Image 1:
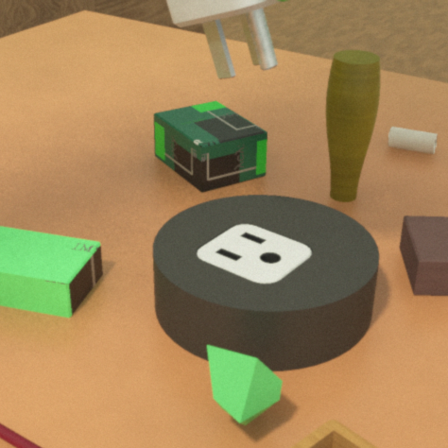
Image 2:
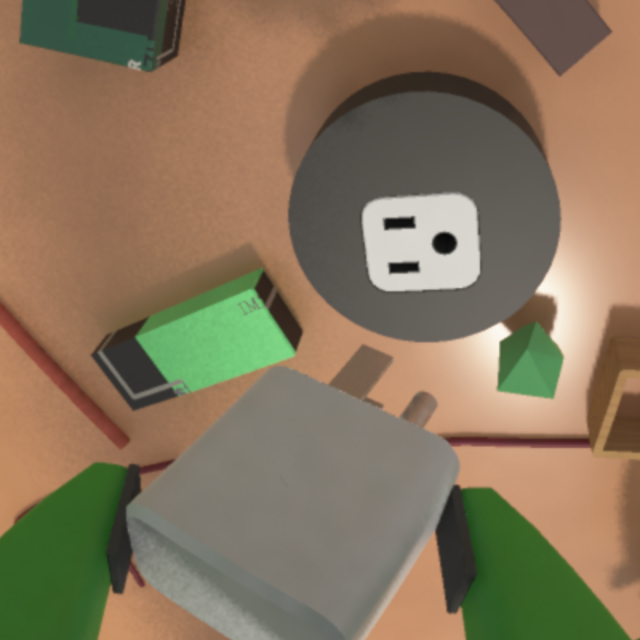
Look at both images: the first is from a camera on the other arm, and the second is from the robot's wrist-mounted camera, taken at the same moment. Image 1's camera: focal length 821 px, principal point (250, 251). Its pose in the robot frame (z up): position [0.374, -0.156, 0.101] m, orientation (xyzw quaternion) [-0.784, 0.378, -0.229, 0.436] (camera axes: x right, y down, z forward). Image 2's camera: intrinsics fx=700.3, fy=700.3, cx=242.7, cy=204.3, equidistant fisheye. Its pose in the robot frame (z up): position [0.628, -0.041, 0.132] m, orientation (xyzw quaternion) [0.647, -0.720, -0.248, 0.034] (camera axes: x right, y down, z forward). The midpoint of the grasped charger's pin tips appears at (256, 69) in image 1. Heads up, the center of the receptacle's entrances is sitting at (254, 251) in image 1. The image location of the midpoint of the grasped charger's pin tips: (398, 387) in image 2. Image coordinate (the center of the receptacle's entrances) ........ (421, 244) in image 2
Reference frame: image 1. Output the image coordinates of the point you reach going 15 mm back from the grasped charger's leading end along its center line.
(240, 14)
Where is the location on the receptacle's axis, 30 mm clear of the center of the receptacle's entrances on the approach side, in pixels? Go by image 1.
(257, 161)
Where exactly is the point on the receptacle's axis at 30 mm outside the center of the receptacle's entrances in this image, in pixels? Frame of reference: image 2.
(414, 307)
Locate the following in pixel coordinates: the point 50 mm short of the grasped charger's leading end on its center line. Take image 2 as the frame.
(238, 589)
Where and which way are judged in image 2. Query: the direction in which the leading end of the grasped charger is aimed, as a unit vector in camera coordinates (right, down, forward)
[0.59, -0.42, 0.69]
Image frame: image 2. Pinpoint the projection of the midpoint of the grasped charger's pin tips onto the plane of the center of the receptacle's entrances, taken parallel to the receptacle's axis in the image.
(417, 247)
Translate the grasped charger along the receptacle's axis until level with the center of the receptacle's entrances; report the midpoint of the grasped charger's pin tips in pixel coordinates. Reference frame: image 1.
(250, 251)
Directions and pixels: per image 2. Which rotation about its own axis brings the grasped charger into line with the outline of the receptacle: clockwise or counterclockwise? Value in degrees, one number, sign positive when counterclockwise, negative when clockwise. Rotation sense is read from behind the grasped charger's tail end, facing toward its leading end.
+14
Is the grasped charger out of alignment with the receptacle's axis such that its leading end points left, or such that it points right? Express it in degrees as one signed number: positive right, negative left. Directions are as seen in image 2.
+20
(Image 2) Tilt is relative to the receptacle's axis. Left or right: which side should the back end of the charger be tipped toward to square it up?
Right
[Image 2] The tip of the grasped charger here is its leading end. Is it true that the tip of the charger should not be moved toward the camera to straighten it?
Yes
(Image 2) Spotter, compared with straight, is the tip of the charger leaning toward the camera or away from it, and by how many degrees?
Toward the camera, 5°
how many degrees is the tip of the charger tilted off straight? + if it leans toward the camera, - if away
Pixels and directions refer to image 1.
+11°
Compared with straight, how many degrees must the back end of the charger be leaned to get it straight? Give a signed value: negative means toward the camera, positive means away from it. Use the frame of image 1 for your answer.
-11°
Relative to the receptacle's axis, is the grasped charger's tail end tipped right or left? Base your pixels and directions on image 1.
Left
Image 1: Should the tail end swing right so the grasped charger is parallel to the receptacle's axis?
Yes
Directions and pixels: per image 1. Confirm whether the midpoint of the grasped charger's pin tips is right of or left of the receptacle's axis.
Left
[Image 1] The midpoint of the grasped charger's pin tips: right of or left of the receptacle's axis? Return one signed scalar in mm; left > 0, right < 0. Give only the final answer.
+1.4
